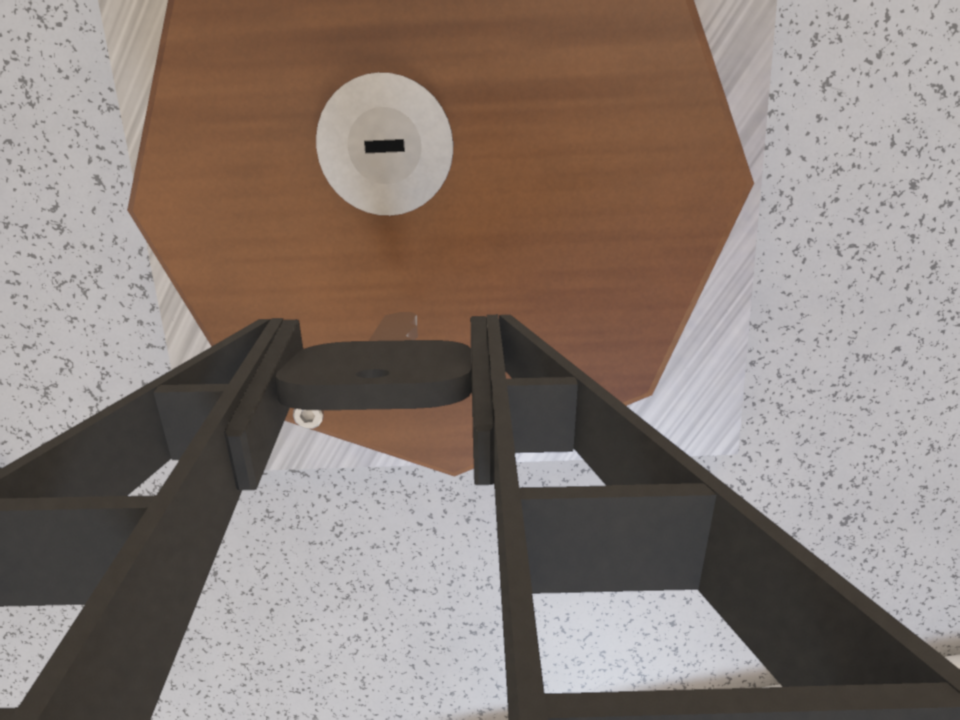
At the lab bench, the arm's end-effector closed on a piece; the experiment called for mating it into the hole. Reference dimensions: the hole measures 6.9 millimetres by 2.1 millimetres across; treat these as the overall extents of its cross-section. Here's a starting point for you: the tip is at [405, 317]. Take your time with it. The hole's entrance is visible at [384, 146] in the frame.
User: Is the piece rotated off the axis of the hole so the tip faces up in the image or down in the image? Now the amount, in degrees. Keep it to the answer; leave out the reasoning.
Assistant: Down, 5 degrees

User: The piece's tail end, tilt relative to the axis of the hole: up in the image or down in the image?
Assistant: Up

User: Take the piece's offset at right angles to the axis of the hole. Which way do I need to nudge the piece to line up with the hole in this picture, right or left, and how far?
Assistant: Left, 3.2 mm

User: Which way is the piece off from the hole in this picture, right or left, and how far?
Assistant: Right, 3.2 mm

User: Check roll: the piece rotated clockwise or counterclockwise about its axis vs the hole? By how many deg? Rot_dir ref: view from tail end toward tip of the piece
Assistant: Clockwise, 2 degrees

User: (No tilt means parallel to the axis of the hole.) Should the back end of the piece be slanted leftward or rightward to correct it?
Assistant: It should be slanted leftward.

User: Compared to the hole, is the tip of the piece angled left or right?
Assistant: Left.

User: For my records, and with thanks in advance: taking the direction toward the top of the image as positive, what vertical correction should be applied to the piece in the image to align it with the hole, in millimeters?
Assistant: +28.9 mm

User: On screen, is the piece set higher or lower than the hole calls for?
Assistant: lower
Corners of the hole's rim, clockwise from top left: [363, 140], [404, 138], [405, 151], [365, 153]

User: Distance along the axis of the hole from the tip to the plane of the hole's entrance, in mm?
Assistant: Unclear when looking along the axis: about 0 to 9 mm. A side view would settle it.
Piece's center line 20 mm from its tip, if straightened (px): [391, 352]
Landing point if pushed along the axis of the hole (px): [408, 310]
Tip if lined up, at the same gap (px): [380, 147]
